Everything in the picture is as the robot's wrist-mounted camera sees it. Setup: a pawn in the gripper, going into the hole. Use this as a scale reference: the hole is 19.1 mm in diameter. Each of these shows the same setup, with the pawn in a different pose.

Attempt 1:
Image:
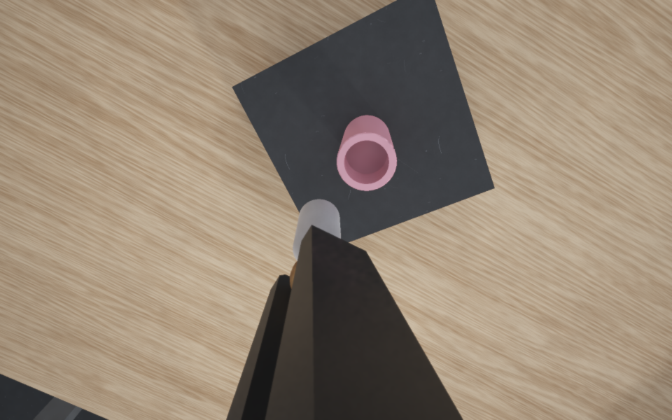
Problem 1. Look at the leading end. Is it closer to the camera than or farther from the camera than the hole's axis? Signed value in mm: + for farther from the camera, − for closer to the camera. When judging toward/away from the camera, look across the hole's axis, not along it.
20.1

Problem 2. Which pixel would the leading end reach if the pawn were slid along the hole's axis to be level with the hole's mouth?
(324, 199)

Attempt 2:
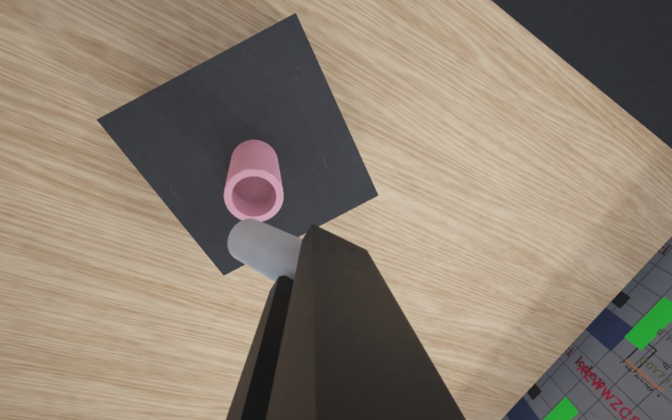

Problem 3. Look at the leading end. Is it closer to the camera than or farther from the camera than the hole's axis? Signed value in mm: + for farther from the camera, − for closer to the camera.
5.5

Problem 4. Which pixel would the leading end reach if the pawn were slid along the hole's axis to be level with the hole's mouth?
(248, 208)

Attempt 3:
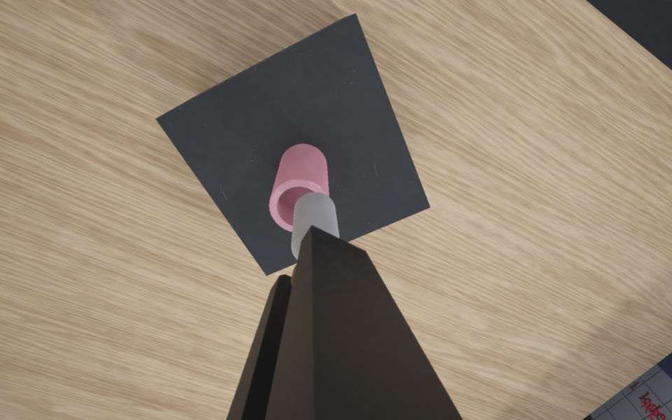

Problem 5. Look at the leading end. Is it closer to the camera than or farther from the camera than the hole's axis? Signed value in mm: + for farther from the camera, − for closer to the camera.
-4.4

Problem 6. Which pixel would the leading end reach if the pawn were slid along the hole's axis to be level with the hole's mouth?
(315, 199)

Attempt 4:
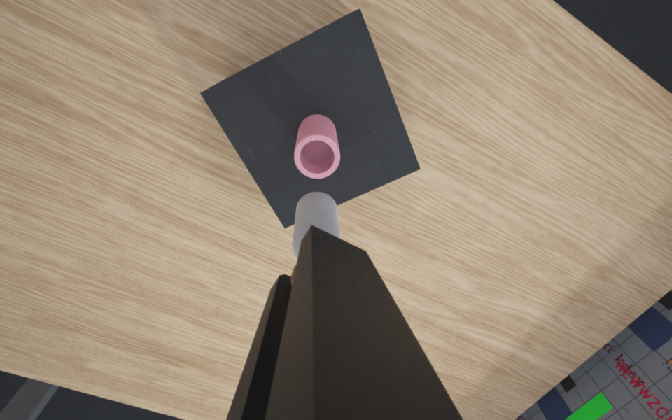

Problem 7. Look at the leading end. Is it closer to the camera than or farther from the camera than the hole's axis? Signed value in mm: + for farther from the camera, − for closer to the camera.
0.0

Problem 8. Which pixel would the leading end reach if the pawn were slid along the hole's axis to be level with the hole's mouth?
(317, 157)

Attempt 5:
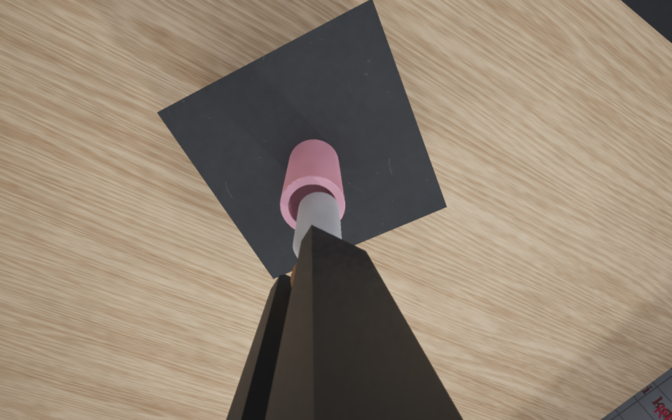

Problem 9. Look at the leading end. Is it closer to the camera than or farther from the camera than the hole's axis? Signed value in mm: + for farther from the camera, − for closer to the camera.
1.3

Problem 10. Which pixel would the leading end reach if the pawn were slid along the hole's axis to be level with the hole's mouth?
(318, 209)

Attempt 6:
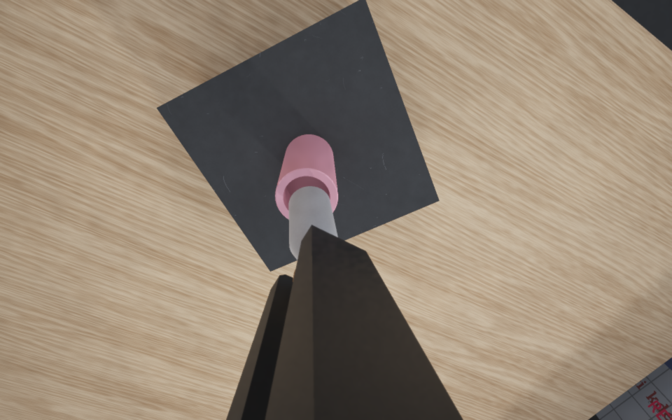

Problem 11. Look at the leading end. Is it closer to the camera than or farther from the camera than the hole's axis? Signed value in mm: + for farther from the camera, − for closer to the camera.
-0.7

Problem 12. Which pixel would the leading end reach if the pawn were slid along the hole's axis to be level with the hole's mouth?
(309, 196)

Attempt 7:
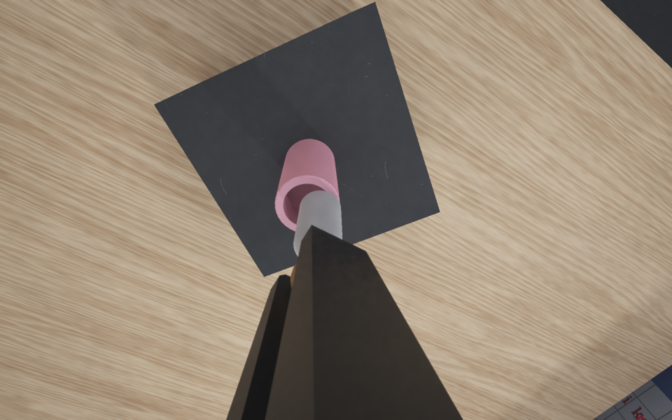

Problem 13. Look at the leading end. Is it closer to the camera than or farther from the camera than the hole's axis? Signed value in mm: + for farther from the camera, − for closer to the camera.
0.7

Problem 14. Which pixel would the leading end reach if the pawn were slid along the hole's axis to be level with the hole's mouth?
(320, 207)
